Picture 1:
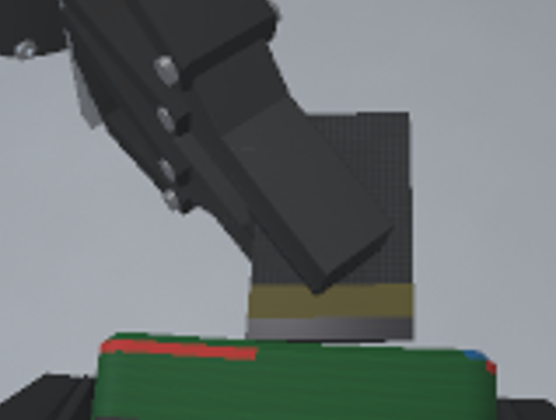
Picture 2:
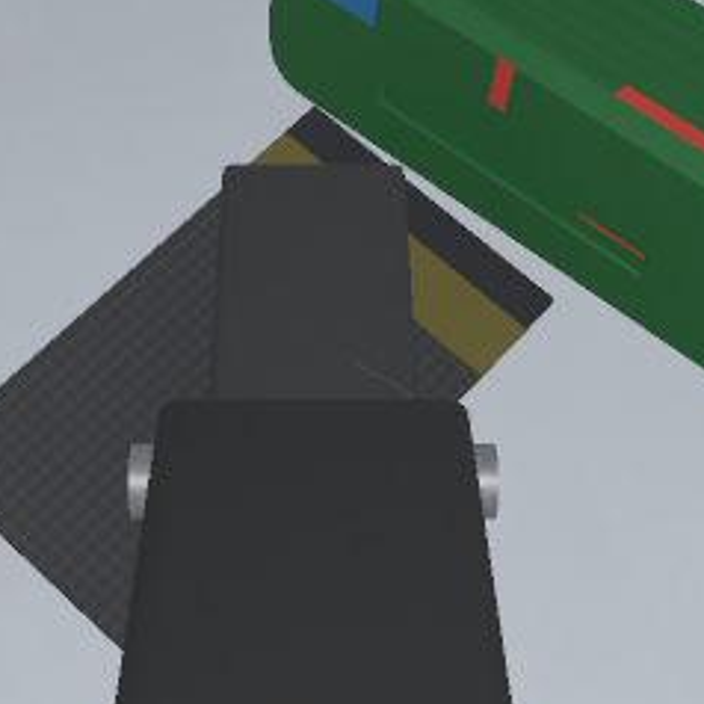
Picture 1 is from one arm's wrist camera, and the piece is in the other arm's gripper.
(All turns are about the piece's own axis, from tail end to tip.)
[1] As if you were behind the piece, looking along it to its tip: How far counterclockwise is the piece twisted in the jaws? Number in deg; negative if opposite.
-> -14
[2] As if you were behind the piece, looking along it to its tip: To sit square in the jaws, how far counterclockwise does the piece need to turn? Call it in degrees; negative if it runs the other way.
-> 14
